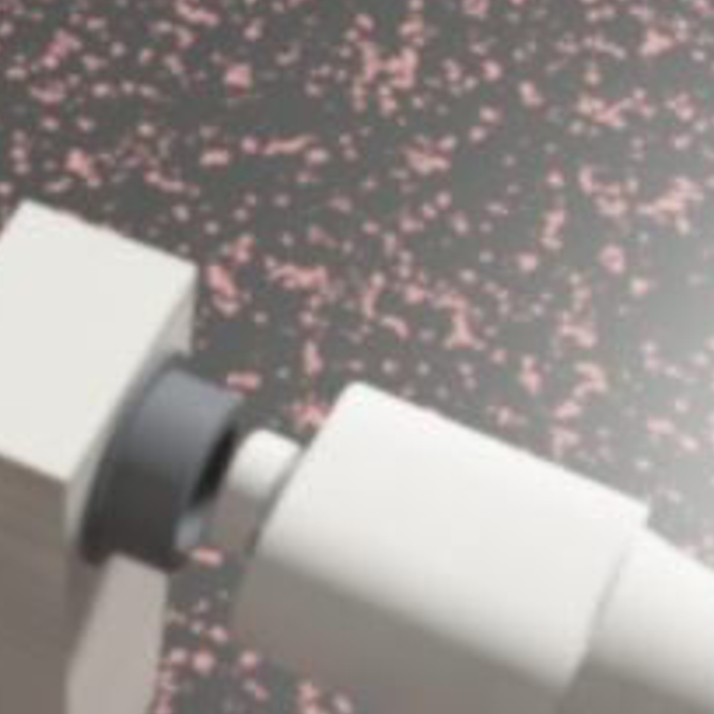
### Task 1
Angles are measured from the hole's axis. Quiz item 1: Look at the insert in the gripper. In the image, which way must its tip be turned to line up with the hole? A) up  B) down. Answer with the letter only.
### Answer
B

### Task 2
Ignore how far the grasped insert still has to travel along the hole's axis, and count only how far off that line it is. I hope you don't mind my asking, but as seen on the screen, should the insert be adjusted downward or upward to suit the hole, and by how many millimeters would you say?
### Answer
Downward, 1.1 mm

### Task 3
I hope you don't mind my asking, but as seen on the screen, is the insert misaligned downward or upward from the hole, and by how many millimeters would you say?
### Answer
Upward, 1.1 mm
